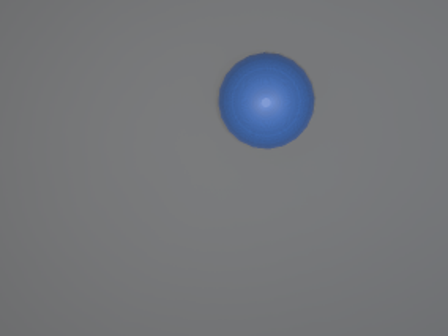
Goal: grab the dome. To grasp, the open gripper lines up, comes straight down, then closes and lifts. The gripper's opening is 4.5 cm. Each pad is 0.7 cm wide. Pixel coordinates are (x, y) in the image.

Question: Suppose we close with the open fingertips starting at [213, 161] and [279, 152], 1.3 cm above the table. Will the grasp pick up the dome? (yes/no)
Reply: no
